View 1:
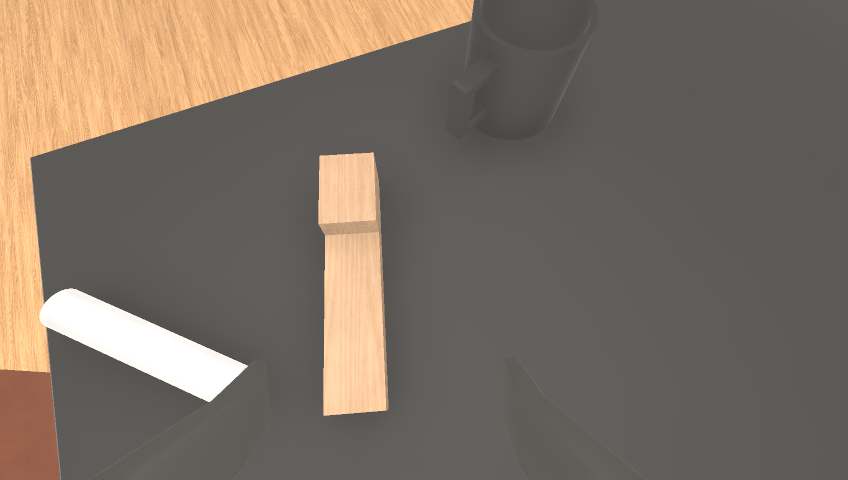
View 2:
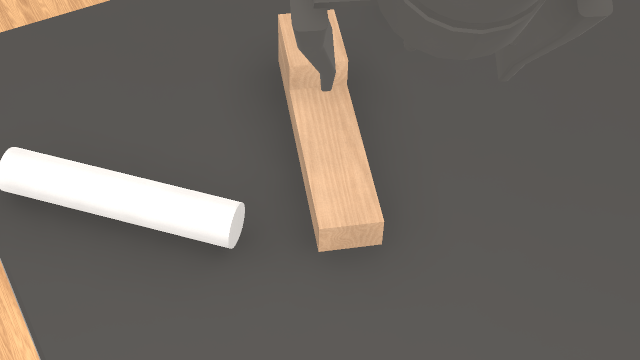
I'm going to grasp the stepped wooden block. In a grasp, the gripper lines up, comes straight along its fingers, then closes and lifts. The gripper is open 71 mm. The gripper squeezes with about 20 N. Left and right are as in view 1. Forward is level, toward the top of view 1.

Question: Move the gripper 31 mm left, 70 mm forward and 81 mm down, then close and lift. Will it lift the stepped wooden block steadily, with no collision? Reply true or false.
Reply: false
